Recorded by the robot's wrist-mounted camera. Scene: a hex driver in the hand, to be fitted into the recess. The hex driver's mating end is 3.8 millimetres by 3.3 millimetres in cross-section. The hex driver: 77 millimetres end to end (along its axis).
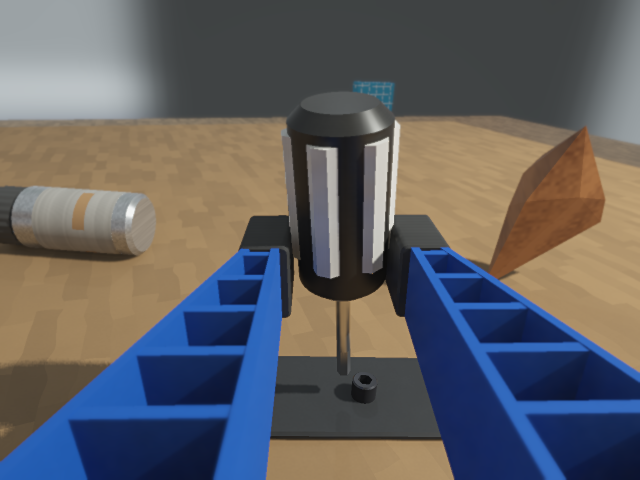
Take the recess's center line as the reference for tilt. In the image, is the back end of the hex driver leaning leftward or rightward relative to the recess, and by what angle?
Leftward, 4°

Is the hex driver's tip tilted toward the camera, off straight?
No.

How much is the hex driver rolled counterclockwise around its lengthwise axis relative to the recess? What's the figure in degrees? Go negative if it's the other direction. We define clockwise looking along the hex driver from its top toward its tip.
-1

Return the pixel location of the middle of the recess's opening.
x=365, y=379

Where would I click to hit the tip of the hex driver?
x=343, y=371

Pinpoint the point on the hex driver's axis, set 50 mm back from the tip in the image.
x=341, y=223

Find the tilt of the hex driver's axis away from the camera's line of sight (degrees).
40°

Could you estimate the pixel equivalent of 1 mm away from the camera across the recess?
2.4

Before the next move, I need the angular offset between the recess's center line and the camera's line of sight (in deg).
49°

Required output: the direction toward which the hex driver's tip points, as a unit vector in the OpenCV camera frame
[0.04, 0.83, 0.55]

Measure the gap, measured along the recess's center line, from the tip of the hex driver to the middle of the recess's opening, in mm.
2 mm

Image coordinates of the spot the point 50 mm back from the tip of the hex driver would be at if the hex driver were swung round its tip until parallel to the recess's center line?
x=358, y=208

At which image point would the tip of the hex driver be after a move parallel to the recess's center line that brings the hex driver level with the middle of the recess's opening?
x=343, y=377
